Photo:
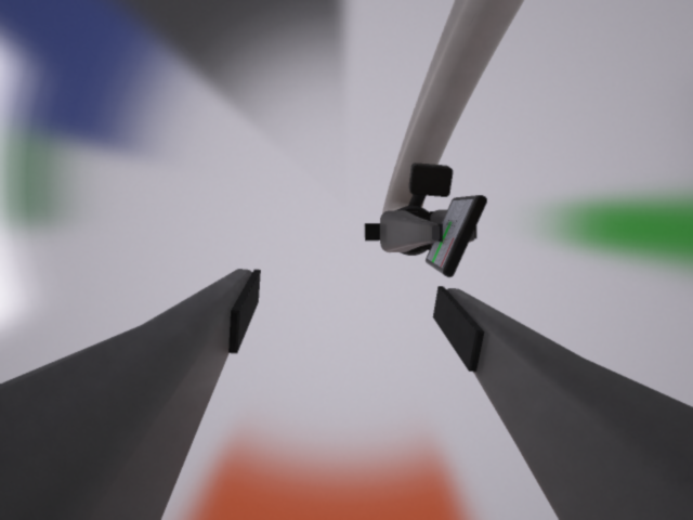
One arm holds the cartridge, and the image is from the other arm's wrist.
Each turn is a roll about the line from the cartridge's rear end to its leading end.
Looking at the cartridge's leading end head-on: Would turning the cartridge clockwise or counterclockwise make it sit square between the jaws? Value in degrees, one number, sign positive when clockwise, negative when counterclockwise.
-24

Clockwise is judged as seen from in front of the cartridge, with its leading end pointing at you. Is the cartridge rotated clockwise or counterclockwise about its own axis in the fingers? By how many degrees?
24° clockwise
